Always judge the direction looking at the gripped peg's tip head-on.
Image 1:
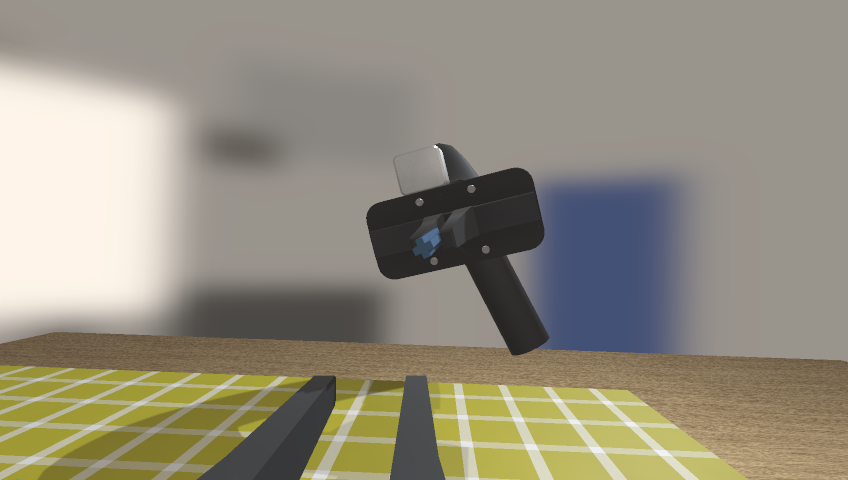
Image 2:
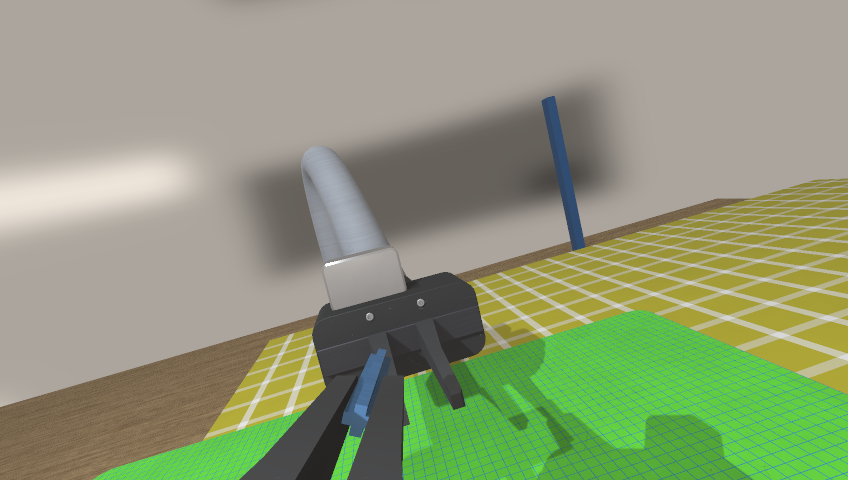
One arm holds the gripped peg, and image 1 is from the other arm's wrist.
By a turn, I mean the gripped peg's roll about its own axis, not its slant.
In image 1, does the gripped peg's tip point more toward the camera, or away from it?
toward
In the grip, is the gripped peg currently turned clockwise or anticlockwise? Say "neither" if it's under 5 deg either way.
anticlockwise
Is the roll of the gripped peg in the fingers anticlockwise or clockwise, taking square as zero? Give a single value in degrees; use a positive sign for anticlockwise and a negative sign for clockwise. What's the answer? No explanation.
13
